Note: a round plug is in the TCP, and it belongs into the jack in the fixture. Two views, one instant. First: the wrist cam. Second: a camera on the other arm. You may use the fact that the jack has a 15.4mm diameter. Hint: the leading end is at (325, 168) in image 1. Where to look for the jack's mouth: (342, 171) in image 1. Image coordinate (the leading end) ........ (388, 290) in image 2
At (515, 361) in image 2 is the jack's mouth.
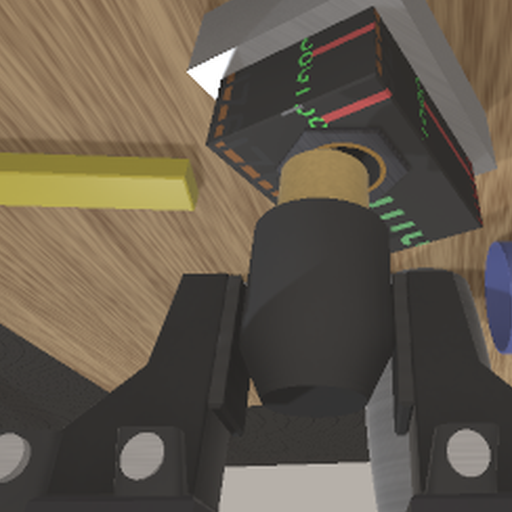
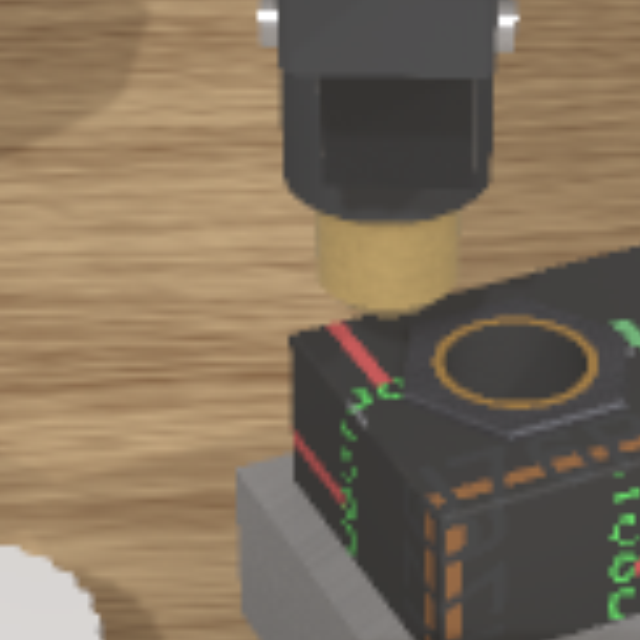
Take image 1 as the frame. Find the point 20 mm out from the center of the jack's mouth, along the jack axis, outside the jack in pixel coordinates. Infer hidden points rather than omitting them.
(341, 257)
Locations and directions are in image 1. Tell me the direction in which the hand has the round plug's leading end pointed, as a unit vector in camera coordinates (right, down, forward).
[0.00, -0.77, 0.63]
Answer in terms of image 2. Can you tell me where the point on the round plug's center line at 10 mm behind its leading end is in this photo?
(387, 206)
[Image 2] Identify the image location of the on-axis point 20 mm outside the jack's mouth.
(519, 197)
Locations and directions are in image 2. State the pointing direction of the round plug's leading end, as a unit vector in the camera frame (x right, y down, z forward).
[0.01, 0.83, 0.56]
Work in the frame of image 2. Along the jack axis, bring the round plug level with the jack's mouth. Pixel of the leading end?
(388, 371)
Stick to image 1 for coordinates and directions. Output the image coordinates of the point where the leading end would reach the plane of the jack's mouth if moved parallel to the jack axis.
(327, 126)
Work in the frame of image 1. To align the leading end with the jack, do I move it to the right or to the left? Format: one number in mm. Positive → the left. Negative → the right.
-3.3
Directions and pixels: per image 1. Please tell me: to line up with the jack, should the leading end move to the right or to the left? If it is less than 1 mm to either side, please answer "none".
right
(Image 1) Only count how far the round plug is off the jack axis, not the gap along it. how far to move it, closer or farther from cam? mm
farther, 13.2 mm
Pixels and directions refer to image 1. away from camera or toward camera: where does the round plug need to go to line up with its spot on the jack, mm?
away from camera, 13.2 mm
